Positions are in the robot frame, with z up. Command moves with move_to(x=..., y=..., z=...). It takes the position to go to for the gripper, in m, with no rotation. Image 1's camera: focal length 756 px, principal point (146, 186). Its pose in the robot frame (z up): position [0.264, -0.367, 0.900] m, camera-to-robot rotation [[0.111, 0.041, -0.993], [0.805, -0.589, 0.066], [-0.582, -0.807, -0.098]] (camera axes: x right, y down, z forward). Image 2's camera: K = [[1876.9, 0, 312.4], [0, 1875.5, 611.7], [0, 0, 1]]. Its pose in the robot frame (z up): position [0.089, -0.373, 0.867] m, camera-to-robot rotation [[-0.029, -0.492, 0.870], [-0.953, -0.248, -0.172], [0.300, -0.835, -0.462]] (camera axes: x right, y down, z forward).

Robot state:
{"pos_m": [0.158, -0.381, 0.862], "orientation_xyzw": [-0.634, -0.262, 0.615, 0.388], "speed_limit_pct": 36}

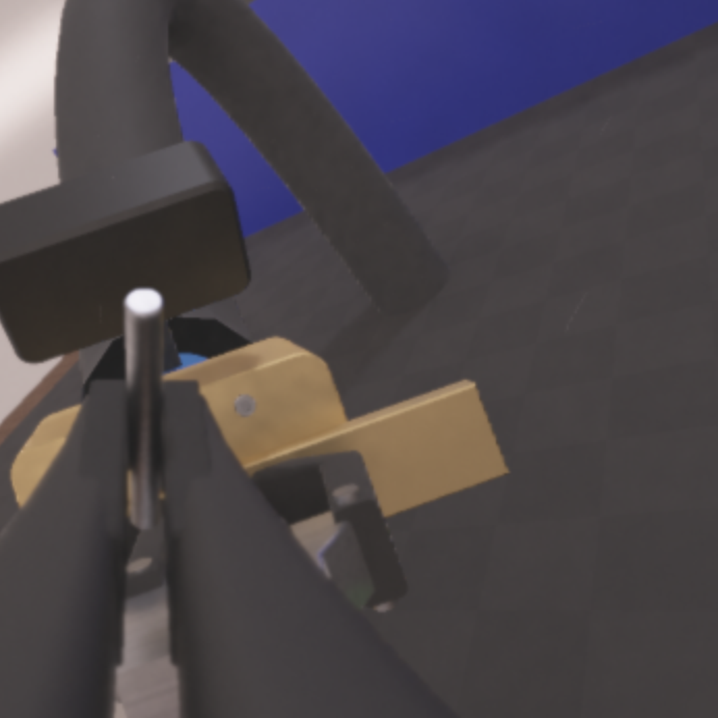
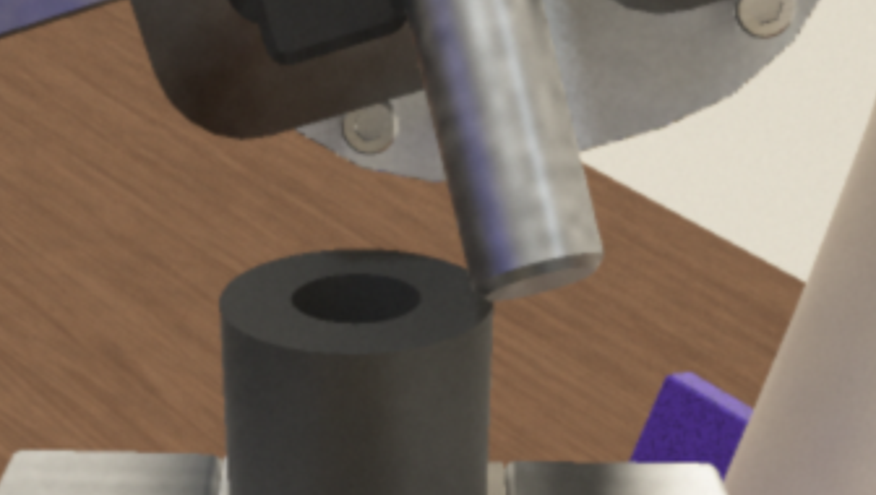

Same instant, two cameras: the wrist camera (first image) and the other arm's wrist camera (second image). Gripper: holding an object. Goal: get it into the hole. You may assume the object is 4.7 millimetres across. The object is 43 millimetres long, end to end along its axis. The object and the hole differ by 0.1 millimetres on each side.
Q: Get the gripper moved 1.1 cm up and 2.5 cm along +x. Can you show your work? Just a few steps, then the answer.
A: Now at [0.158, -0.381, 0.862]
Move by [0.025, 0.000, 0.011]
x: 0.158 + 0.025 = 0.183
y: -0.381 + 0.000 = -0.381
z: 0.862 + 0.011 = 0.873
So: move_to(x=0.183, y=-0.381, z=0.873)
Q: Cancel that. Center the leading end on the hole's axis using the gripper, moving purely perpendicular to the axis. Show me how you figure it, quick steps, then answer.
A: Now at [0.158, -0.381, 0.862]
Move by [0.006, 0.006, -0.002]
x: 0.158 + 0.006 = 0.164
y: -0.381 + 0.006 = -0.375
z: 0.862 - 0.002 = 0.860
So: move_to(x=0.164, y=-0.375, z=0.860)
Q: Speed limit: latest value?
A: 36%
